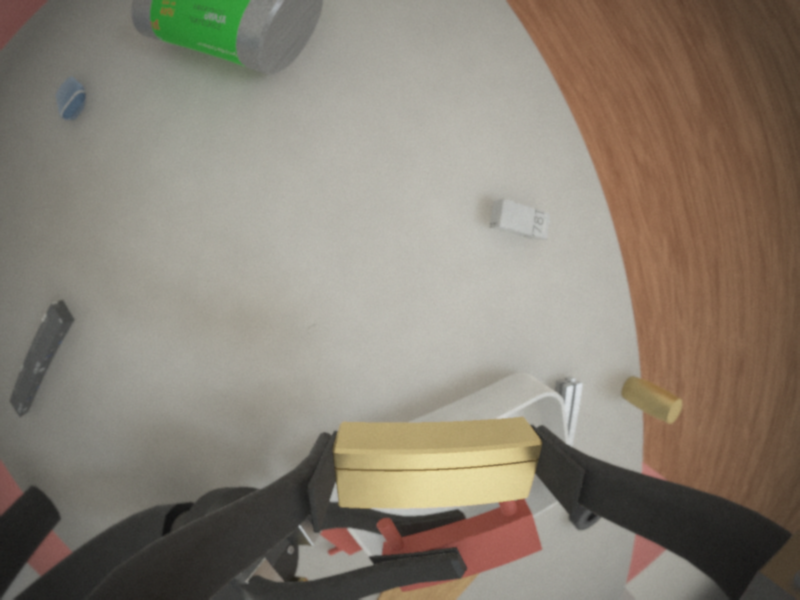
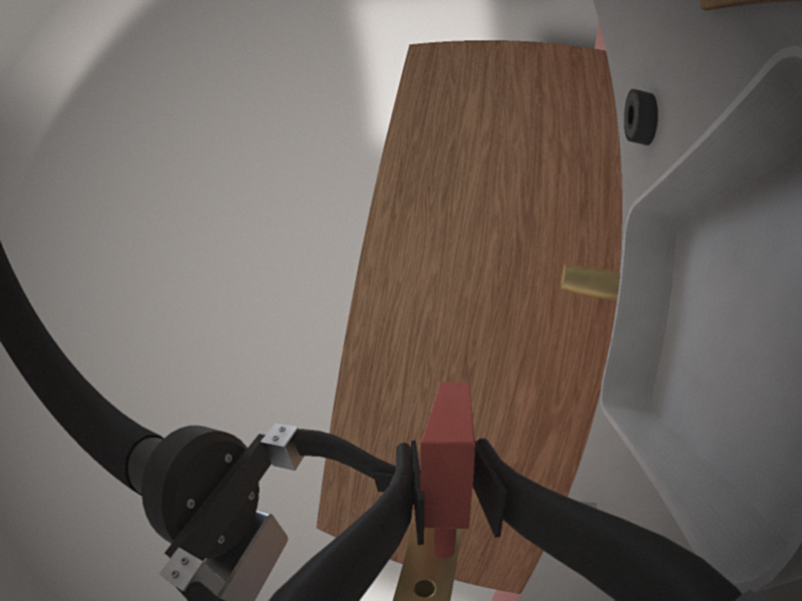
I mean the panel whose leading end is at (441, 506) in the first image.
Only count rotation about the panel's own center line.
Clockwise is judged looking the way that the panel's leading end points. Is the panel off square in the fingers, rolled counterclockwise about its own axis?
No

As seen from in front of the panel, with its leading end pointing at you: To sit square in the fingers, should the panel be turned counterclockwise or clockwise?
Clockwise

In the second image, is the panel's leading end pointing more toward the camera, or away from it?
Away

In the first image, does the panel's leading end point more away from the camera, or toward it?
Toward

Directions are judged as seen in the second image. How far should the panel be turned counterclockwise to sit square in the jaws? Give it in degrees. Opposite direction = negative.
11
